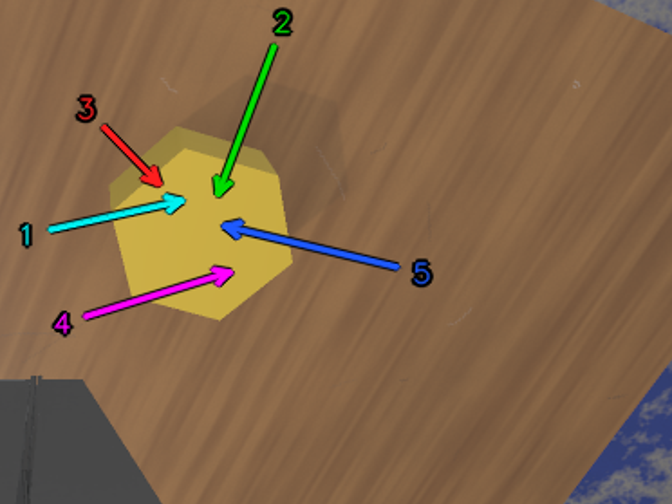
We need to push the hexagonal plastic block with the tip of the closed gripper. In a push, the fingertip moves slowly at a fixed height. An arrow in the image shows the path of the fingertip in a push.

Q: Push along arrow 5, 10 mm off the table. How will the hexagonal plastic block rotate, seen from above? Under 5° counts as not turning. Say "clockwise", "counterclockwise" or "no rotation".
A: no rotation
